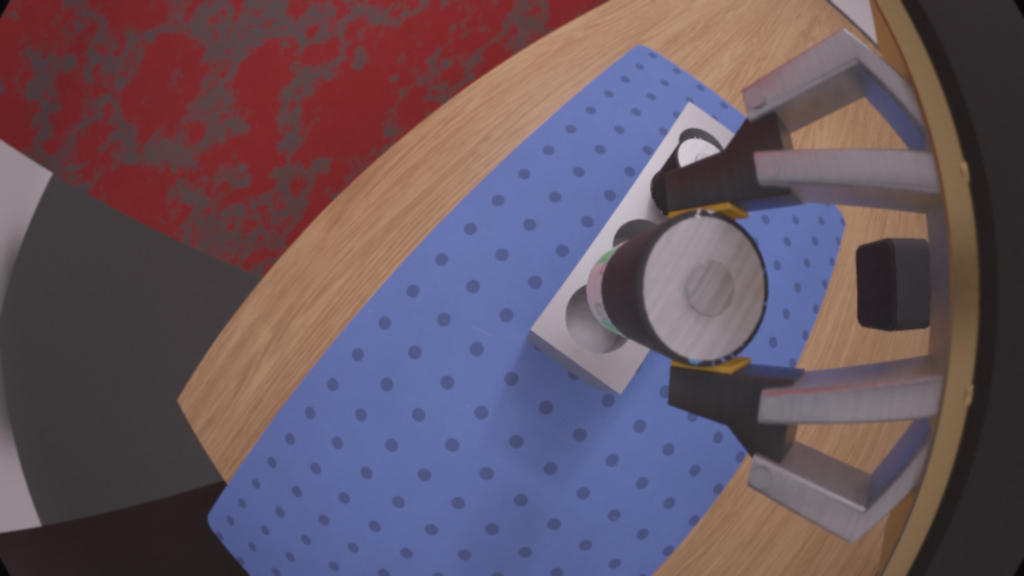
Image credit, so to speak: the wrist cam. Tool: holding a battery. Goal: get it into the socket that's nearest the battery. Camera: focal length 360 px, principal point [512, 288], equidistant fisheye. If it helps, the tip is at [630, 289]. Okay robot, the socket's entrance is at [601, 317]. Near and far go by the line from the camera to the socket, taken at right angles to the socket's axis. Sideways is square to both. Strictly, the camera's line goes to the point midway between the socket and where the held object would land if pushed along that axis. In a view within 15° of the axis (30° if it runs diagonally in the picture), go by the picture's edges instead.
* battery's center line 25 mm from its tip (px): [652, 289]
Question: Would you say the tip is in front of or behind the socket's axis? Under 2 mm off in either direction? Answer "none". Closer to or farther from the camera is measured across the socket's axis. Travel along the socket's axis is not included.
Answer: behind
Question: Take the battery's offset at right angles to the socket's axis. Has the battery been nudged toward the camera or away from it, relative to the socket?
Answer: Away from it
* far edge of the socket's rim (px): [629, 298]
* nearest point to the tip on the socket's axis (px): [629, 300]
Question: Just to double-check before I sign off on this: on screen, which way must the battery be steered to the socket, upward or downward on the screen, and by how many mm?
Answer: Downward, 3.1 mm
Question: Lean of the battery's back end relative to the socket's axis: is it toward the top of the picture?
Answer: no
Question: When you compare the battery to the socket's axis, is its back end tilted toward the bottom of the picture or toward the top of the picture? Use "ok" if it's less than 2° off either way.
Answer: down
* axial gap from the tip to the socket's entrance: 42.4 mm
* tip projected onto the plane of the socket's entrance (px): [601, 308]
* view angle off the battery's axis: 16°
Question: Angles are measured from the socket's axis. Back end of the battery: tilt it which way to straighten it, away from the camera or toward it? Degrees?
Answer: Away from the camera, 9°
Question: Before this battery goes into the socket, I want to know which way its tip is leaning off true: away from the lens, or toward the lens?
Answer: Away from the lens
